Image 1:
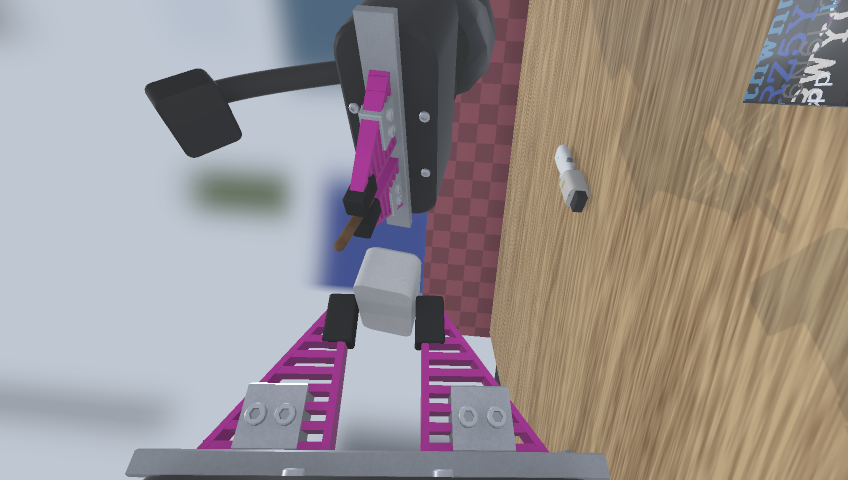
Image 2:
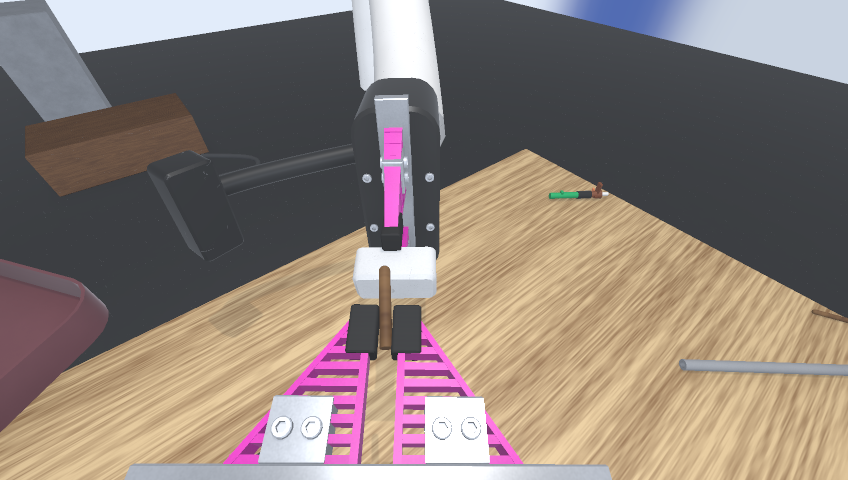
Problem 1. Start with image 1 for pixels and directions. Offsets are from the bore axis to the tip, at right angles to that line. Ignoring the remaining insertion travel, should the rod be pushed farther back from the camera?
No.

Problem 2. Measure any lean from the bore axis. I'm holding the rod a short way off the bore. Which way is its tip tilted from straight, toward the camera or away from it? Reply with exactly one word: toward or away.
toward

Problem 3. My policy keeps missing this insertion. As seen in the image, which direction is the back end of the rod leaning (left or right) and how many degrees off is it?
Right, 7.6 degrees

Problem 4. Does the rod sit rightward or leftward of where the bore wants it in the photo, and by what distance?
Leftward, 25 mm

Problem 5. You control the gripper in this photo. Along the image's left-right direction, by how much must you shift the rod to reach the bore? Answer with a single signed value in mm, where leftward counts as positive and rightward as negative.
-25 mm
